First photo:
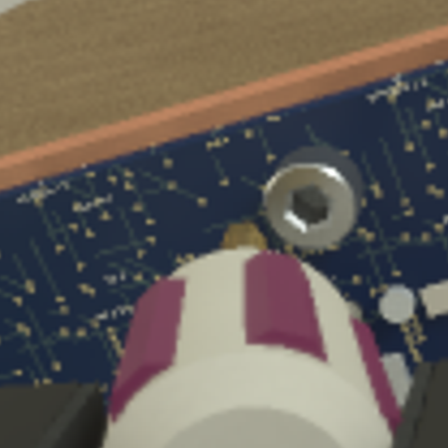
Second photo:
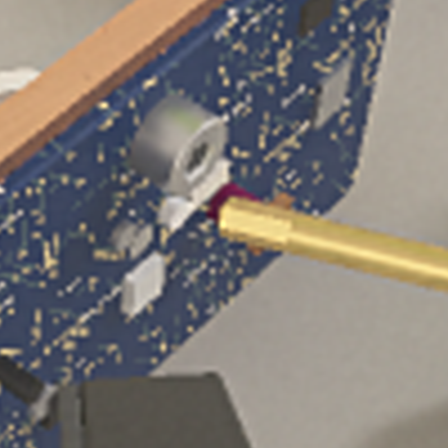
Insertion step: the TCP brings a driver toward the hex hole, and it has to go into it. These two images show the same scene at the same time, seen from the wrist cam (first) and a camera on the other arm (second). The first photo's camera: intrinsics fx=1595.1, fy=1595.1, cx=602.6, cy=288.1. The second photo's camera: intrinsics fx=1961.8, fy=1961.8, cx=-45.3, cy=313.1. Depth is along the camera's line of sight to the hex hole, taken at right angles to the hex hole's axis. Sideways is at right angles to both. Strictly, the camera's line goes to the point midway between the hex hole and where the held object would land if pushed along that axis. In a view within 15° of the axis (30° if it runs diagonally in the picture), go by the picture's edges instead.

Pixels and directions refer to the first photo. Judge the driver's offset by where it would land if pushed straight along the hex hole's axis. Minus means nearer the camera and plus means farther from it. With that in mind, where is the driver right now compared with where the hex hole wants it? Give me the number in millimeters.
+4.3 mm

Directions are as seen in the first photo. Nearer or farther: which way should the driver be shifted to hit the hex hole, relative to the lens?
Nearer

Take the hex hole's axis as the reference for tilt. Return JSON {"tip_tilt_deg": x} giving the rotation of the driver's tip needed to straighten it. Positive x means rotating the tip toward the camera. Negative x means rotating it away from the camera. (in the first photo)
{"tip_tilt_deg": 18}

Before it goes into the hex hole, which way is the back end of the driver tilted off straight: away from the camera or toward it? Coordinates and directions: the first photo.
The back end is tilted 18° toward the camera.

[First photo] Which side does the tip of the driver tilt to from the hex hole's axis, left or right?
Left

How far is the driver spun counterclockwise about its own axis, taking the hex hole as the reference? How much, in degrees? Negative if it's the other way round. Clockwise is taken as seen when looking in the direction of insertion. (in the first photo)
-12

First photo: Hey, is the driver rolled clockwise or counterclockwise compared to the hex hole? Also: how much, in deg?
12 degrees clockwise
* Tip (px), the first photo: [243, 241]
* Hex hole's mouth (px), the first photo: [309, 208]
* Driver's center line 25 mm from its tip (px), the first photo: [244, 276]
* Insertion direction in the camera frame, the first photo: [0.01, -0.41, 0.91]
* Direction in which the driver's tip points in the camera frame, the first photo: [-0.22, -0.20, 0.96]
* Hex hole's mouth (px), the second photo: [200, 159]
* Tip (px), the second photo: [224, 216]
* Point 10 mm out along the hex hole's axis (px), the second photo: [256, 195]
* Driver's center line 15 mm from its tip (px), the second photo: [329, 242]
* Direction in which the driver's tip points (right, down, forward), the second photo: [-0.88, -0.25, 0.40]
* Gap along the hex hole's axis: 9.7 mm
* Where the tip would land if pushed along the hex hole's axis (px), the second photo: [168, 181]
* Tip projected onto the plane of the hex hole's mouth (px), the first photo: [258, 214]

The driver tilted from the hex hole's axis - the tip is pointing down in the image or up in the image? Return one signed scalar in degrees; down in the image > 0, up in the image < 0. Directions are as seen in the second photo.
18

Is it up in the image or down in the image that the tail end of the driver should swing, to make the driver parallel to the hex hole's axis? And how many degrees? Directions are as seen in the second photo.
18 degrees down
